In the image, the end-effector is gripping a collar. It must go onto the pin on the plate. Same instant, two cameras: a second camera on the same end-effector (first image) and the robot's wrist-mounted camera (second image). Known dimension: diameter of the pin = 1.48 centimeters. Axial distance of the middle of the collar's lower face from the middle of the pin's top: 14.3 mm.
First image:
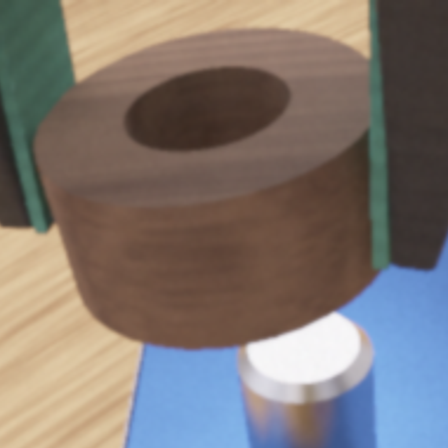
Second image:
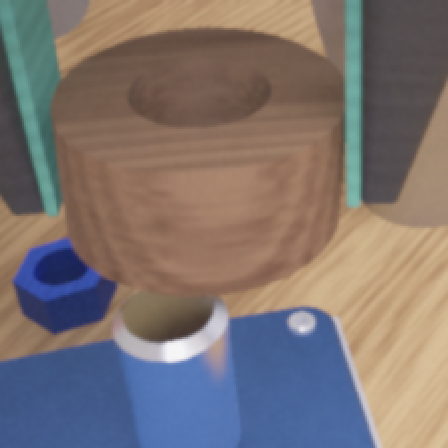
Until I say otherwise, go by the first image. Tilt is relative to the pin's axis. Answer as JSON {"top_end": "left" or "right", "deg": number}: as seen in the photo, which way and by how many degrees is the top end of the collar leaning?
{"top_end": "left", "deg": 3}
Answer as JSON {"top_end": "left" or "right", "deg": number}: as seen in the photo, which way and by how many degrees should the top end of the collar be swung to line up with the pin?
{"top_end": "right", "deg": 3}
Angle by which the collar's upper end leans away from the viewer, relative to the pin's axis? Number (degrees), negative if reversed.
1
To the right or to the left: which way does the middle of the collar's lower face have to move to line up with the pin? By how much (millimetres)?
5.9 mm right
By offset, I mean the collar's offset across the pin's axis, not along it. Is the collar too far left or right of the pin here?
left
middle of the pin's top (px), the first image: [303, 344]
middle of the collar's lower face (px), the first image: [234, 245]
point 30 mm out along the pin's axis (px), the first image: [281, 102]
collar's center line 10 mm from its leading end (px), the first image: [217, 162]
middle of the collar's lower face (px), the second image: [203, 209]
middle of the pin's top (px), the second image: [168, 311]
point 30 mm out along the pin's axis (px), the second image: [137, 108]
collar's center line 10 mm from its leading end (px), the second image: [200, 138]
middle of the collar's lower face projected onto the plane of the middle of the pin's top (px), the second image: [213, 299]
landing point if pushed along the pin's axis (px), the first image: [248, 351]
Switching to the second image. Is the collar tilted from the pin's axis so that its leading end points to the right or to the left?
left
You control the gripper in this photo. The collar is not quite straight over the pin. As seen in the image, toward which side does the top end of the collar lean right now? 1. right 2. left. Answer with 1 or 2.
1
